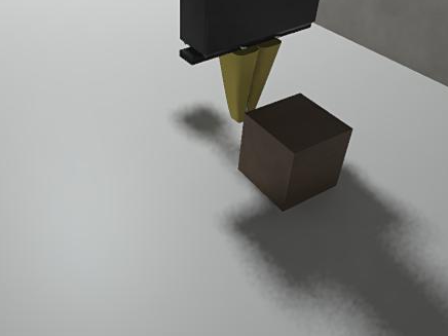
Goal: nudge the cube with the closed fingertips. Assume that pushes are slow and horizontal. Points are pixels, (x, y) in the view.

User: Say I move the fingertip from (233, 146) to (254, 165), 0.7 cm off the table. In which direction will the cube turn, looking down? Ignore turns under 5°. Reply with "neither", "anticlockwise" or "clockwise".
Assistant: anticlockwise
